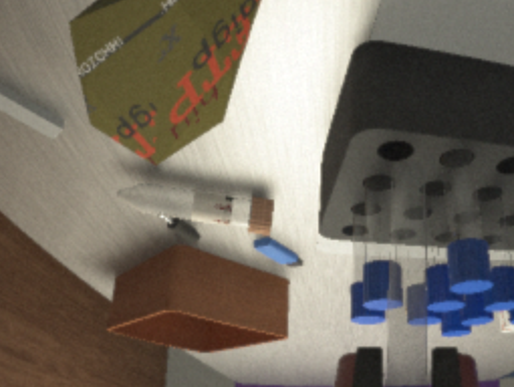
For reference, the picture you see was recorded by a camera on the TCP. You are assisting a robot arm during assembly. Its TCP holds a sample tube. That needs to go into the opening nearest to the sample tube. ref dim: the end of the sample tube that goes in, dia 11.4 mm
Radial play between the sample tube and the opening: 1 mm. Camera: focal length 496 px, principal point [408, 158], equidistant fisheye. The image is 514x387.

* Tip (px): [408, 169]
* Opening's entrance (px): [395, 151]
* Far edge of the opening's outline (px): [396, 161]
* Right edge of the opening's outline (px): [414, 150]
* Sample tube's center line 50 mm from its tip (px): [407, 308]
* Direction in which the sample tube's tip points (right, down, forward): [0.00, -0.80, 0.60]
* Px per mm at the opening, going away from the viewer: 1.5
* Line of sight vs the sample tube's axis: 54°
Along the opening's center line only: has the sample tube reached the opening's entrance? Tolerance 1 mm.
No
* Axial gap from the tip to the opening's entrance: 9.4 mm
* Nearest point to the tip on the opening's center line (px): [396, 173]
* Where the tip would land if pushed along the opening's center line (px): [407, 146]
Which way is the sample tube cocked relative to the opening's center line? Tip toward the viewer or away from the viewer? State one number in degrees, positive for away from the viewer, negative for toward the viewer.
5
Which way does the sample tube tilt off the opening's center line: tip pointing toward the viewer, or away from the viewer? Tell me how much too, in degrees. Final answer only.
Away, 5°
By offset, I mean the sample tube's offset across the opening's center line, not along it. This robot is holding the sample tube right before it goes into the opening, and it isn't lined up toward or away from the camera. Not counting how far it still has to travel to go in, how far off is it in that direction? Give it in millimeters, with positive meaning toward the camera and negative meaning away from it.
+2.3 mm
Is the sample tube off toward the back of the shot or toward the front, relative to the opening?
Toward the front
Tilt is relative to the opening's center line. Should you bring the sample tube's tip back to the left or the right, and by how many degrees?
The left, 3°
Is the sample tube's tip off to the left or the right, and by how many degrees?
The right, 3°
